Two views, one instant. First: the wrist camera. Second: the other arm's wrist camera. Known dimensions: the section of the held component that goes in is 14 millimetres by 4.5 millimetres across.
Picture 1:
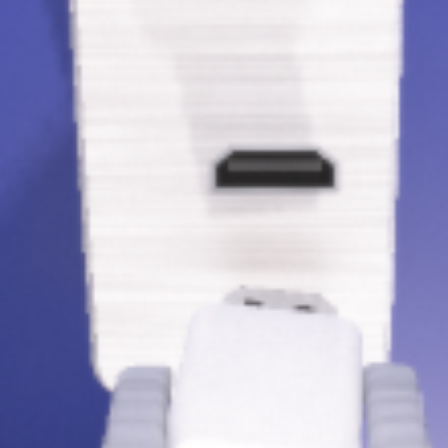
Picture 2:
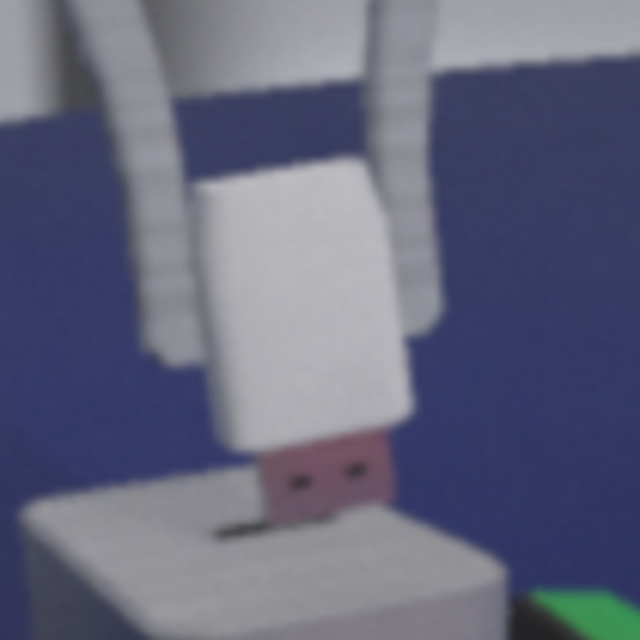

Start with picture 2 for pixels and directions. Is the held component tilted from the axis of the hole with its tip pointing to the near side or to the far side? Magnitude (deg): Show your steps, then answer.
If it were straight, the held component would be seen about 77° from end-on
It's seen about 75° from end-on
Its tail end leans 77 - 75 = 2° to the near side, so its tip points to the far side
So: 2° to the far side
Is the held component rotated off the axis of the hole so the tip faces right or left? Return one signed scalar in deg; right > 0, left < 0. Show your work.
Tip at (327, 511)
30 mm back along its center line: (285, 231)
If it were straight, that would be at (304, 228)
The difference has a component of 18.8 px left
At about 9.75 px/mm, that's 18.8 / 9.75 = 1.9 mm
Its tail end leans asin(1.9 / 30) = 4° that way, so its tip points right
So: 4
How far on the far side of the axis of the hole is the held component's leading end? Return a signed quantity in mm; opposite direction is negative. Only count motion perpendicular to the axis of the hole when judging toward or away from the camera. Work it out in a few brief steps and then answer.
Picture 2: tip at (327, 511), hole at (272, 525)
Picture 1: tip at (280, 304), hole at (274, 169)
Let g be the gap along the axis, d the offset away from picture 2's camera, and s the offset to the right in picture 2
s ≈ 6.1 mm
In picture 2 it looks 1.1 mm out along the axis: 0.97 g + 0.24 d = 1.1
In picture 1 it looks 16.6 mm out along the axis: 0.4 g - 0.86 d + 0.33 s = 16.6
Solving: g = 4.8 mm, d = -14.7 mm
So: -14.7
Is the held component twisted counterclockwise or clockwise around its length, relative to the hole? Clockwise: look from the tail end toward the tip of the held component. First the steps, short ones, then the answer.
Across its tip, its midline runs from (264, 524) to (388, 497)
Matched to the hole, that would run from (265, 526) to (386, 496)
So it's rolled about 5° clockwise
So: Clockwise
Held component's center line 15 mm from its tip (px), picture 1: (271, 369)
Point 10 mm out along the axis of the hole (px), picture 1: (275, 203)
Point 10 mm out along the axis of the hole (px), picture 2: (265, 440)
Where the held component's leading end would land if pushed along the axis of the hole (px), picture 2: (330, 553)
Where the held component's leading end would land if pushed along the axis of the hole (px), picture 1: (279, 286)
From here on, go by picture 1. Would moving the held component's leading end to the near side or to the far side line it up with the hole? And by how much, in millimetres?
16.0 mm to the near side
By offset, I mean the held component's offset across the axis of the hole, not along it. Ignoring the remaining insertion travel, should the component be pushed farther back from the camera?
No.
